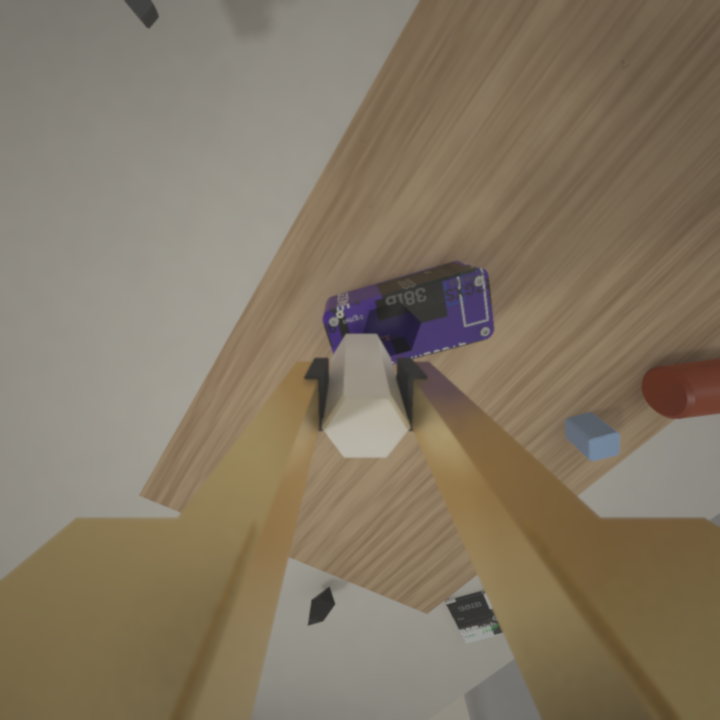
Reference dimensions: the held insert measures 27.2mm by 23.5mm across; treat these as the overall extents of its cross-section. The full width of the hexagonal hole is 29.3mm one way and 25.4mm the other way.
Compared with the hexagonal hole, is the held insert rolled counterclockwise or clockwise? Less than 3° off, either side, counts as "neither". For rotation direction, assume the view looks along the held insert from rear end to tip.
Clockwise

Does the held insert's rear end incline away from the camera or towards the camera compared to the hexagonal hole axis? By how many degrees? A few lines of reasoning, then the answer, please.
Tip at [360, 356]
50 mm back along its center line: [365, 421]
If it were straight, that would be at [368, 420]
The difference has a component of 0.0 px away from the camera
At about 2.67 px/mm, that's 0.0 / 2.67 = 0.0 mm
Its rear end leans asin(0.0 / 50) = 0° that way
Answer: 0°

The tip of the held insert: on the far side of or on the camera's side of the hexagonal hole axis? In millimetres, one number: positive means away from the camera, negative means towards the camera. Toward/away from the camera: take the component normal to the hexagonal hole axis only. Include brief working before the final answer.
Tip at [360, 356], hexagonal hole at [391, 331]
Gap along the axis ≈ 6.9 mm
Pushed straight in, it lands at [360, 351]
Its miss has a component of 11.6 px away from the camera
Scale that way ≈ 1.94 px/mm
Offset = 11.6 / 1.94 = 6.0 mm
Answer: 6.0
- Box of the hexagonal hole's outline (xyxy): [362, 302, 420, 357]
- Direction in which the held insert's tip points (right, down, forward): [0.00, -0.39, 0.92]
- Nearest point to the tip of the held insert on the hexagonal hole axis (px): [393, 336]
